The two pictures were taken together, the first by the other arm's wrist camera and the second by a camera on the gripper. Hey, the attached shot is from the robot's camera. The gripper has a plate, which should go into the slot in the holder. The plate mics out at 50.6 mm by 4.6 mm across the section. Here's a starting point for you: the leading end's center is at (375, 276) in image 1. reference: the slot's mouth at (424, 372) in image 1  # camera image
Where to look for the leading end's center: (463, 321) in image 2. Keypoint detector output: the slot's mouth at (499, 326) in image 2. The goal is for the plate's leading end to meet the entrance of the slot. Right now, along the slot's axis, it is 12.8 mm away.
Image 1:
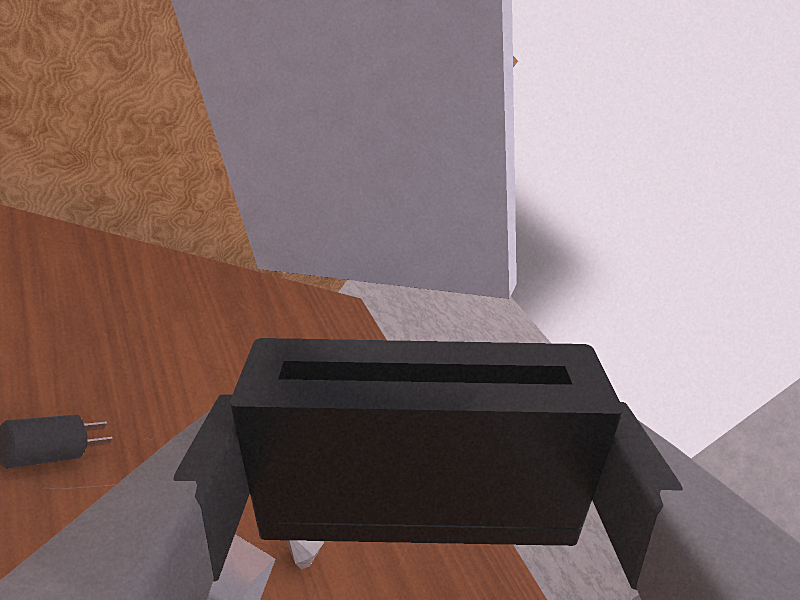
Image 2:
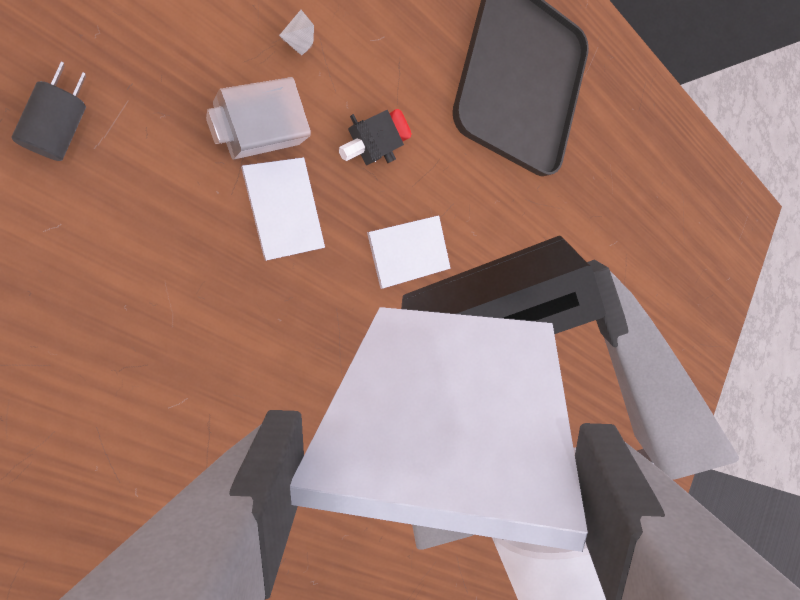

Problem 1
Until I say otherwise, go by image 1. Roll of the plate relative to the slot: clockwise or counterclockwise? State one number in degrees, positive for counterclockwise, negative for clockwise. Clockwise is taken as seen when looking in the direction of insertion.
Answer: -24
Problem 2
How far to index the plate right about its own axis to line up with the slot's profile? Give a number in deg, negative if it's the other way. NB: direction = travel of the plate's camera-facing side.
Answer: 24
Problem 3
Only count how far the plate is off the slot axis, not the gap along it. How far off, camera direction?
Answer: 11.4 mm too far from the camera.
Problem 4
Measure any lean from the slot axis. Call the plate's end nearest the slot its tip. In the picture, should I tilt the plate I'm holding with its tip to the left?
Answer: Yes
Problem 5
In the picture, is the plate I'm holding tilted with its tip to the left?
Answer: No
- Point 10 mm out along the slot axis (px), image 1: (427, 326)
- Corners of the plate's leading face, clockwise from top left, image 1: (258, 269), (271, 259), (516, 285), (509, 299)
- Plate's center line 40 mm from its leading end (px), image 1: (329, 31)
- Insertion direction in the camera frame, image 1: [-0.01, 0.84, 0.55]
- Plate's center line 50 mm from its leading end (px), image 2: (445, 428)
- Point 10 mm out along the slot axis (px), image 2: (504, 339)
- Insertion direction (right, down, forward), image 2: [0.05, -0.38, 0.92]
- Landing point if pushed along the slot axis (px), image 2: (460, 305)
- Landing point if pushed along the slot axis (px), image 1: (375, 333)
